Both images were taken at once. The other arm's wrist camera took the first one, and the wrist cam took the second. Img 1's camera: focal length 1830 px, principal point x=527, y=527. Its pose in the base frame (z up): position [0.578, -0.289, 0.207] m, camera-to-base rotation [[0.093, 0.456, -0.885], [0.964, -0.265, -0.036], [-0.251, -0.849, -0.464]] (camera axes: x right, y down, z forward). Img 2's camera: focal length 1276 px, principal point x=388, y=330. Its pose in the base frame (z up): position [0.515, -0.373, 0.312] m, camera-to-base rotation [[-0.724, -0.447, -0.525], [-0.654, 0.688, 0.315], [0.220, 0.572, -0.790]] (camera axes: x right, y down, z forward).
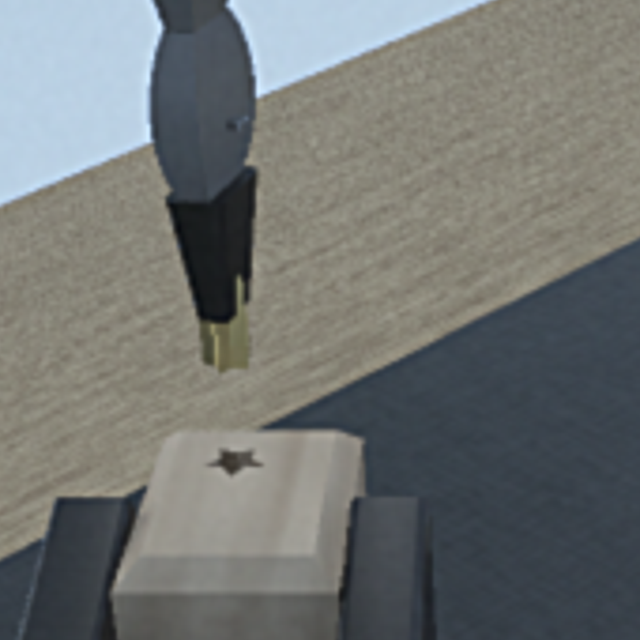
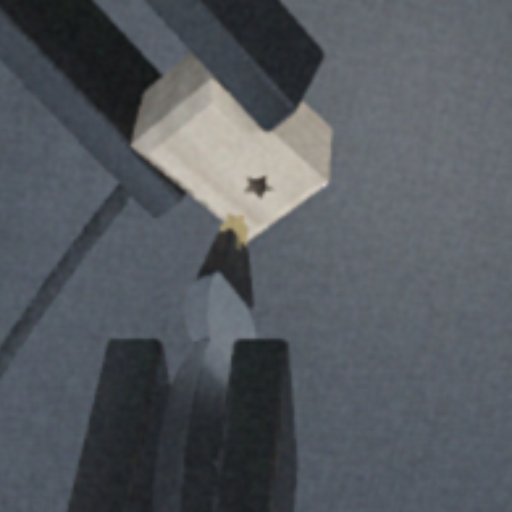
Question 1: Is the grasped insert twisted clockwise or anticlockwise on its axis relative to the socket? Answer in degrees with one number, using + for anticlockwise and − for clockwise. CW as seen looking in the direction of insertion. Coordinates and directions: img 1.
-13.6

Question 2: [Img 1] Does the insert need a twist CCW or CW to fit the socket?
It needs a 13.6° twist CCW.

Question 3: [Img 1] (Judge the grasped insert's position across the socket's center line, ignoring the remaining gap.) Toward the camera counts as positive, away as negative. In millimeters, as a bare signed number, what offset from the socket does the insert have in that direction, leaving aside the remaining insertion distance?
2.7

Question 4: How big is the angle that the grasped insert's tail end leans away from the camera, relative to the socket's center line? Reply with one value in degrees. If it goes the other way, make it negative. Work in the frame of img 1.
0.0

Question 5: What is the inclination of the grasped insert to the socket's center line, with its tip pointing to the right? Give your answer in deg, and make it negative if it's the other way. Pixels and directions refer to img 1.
0.0
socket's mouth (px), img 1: x=235, y=461
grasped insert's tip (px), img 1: x=229, y=363
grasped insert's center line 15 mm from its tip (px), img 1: x=211, y=179
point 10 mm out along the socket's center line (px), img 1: x=224, y=350
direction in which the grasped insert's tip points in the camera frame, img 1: [0.00, 0.85, 0.53]
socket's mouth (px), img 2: x=258, y=186
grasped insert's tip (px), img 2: x=235, y=222
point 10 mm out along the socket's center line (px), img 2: x=252, y=229
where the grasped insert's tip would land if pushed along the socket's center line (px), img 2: x=241, y=178
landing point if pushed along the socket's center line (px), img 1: x=239, y=476

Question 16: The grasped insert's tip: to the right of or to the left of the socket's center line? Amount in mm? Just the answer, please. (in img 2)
2.5 mm left

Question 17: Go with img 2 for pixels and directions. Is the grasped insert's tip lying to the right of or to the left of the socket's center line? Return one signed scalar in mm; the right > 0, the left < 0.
-2.5

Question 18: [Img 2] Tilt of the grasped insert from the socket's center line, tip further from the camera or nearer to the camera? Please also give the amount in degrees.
0.0 degrees
